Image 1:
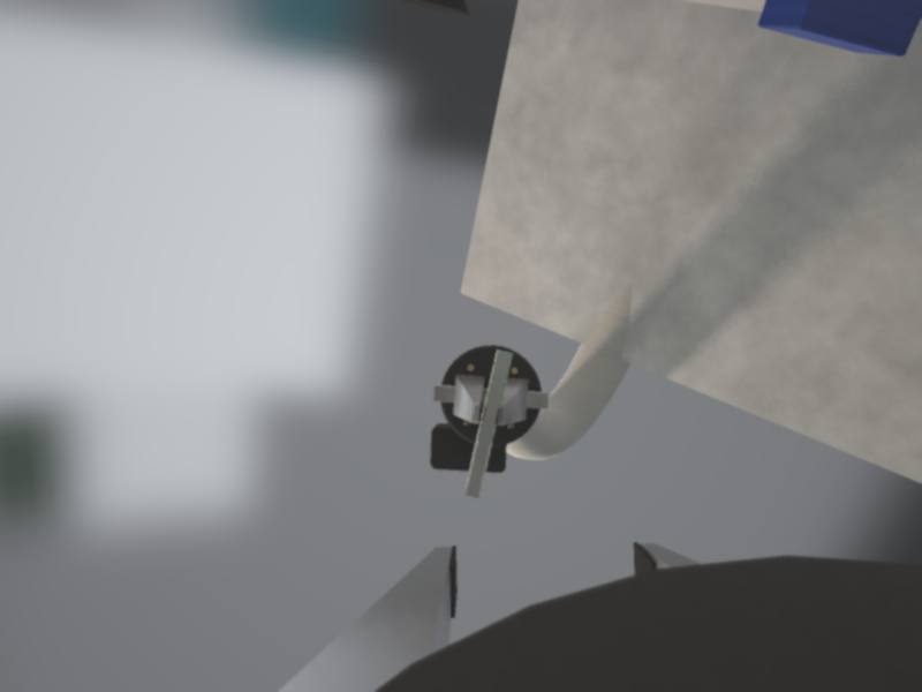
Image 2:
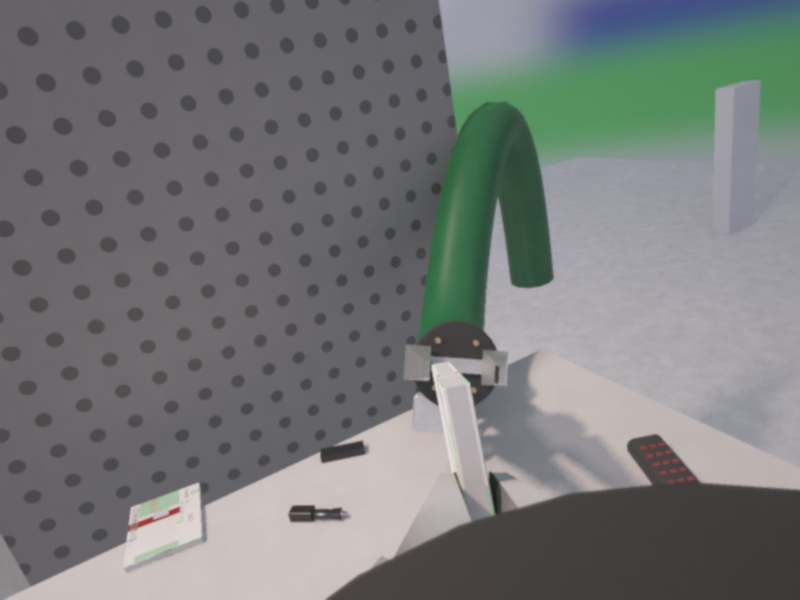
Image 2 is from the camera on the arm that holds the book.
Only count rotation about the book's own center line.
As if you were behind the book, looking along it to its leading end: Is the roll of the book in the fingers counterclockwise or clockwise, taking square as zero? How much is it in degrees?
Counterclockwise, 9°
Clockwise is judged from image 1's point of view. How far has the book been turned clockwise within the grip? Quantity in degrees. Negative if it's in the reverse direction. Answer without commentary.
9
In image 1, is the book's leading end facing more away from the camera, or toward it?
Toward
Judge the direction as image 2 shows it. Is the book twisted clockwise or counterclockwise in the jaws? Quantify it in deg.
Counterclockwise, 9°
